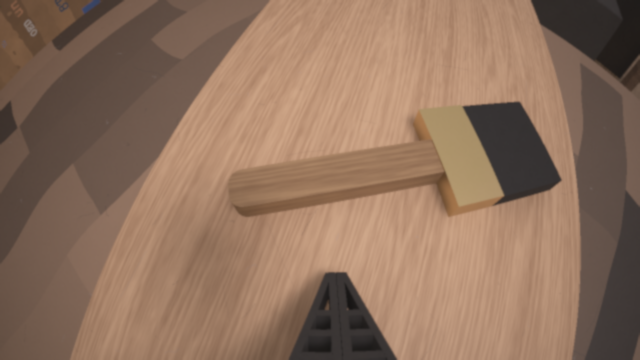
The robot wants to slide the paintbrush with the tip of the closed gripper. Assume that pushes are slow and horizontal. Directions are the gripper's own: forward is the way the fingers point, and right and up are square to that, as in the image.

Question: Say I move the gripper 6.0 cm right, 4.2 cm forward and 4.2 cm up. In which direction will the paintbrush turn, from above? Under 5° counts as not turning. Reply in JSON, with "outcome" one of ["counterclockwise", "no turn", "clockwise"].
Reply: {"outcome": "no turn"}

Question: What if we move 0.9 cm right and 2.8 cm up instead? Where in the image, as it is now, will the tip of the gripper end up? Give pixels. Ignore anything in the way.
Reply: (361, 216)
